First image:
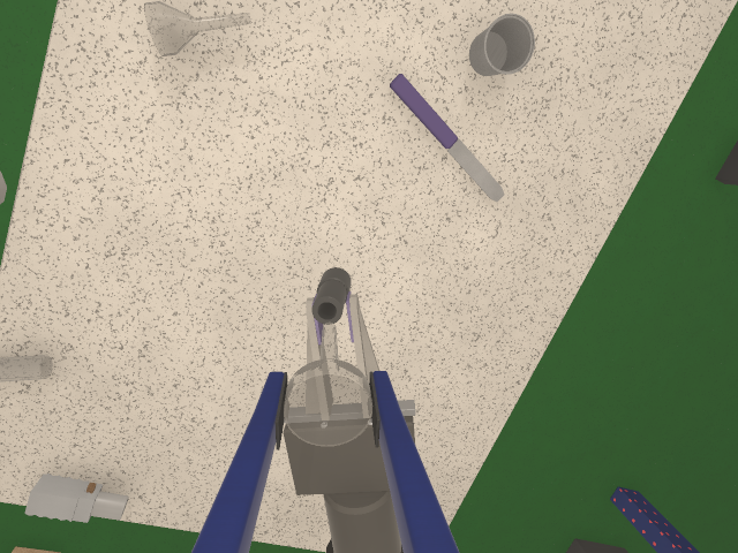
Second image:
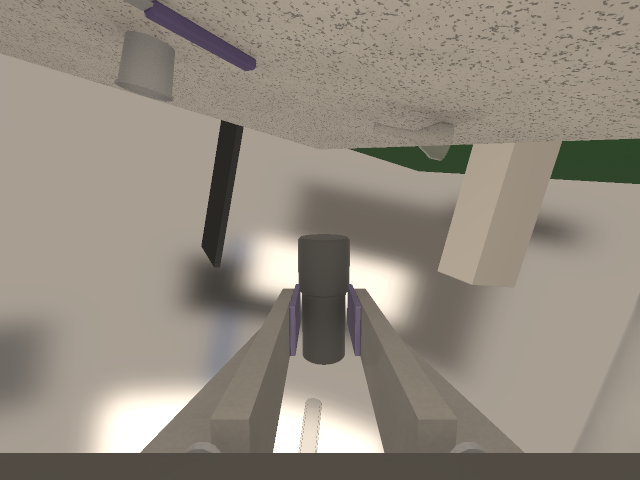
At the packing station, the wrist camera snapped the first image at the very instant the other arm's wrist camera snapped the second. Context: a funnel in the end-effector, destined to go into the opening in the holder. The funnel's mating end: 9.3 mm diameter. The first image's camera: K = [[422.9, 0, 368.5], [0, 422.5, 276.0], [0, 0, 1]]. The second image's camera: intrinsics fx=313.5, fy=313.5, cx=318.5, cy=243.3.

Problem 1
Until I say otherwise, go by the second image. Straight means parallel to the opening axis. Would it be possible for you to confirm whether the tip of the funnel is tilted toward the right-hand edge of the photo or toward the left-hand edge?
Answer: It is tilted toward the right-hand edge.

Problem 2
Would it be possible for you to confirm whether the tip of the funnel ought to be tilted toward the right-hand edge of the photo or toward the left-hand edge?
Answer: It ought to be tilted toward the left-hand edge.

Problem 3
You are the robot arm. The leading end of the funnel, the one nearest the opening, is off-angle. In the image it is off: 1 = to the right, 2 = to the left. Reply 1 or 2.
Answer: 1

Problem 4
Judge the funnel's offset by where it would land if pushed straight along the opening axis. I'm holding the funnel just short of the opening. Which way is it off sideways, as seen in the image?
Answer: Left.
